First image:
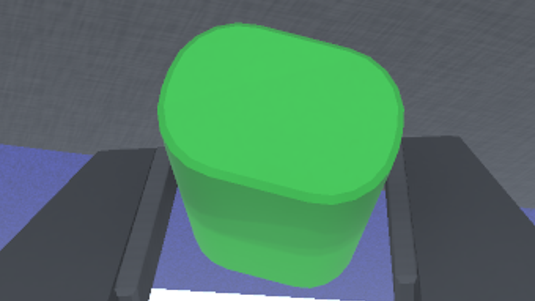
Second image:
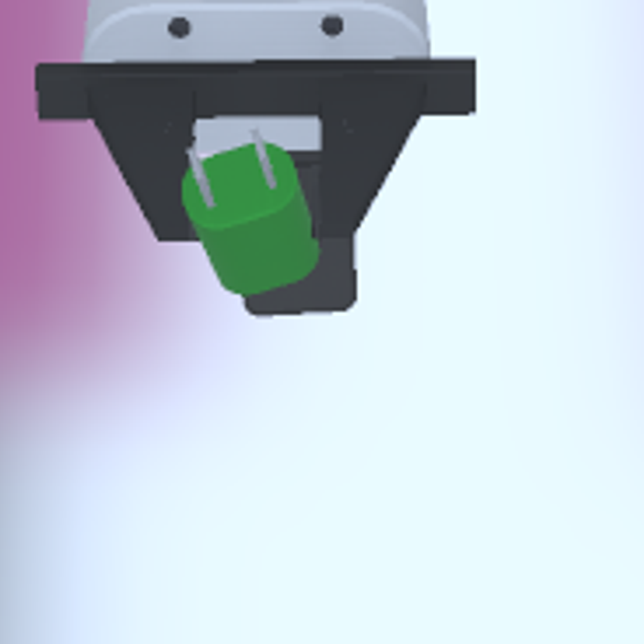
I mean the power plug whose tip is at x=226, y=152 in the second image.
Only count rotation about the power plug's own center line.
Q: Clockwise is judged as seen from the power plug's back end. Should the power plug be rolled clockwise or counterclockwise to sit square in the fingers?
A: counterclockwise
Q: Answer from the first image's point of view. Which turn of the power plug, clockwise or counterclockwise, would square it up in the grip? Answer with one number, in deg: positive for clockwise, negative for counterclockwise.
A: -16
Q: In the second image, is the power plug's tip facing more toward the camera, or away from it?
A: toward
